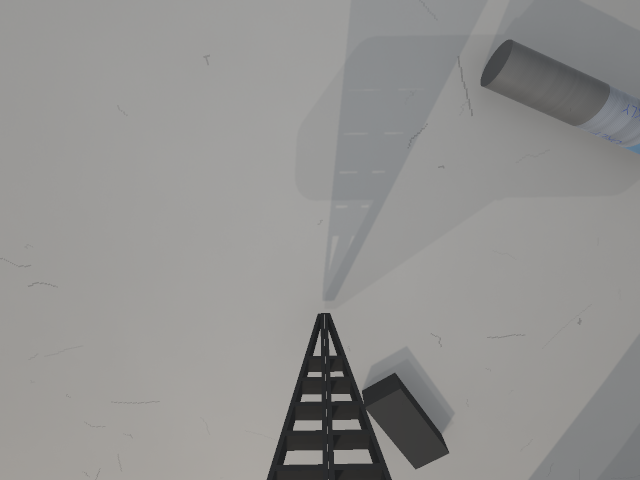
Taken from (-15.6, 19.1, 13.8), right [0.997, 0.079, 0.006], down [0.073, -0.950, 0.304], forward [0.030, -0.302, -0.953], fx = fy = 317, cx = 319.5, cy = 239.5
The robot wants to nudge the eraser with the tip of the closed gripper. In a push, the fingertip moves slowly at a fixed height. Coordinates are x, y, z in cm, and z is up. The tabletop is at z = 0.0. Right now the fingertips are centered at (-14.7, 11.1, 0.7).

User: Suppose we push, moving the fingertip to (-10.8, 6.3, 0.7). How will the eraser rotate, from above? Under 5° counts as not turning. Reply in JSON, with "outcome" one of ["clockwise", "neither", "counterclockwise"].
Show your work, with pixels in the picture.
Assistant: The push goes from (324, 319) to (391, 404).
In the picture, it goes mostly down.
The center of mass is at (405, 421).
The push's line passes through the center of mass.
Pushing down, through the center of mass, slides it with almost no turn.
Answer: {"outcome": "neither"}
